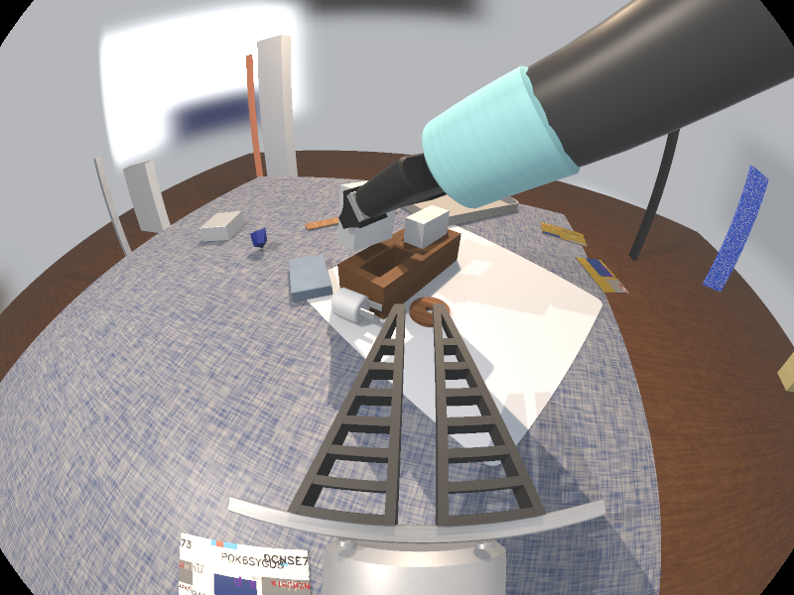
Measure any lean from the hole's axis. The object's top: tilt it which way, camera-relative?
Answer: Toward the camera.

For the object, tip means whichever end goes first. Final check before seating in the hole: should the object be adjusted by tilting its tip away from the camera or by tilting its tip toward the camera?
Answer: It should be adjusted by tilting its tip 3° away from the camera.

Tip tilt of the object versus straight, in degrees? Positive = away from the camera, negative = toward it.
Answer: -3°

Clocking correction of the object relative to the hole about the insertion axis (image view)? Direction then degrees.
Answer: CCW 4 deg

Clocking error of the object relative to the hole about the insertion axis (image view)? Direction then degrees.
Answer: CW 4 deg

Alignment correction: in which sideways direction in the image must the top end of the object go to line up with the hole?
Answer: Left

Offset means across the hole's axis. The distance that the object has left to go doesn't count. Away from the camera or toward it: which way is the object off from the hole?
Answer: away

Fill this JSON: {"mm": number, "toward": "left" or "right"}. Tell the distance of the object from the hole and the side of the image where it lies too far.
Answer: {"mm": 22, "toward": "left"}
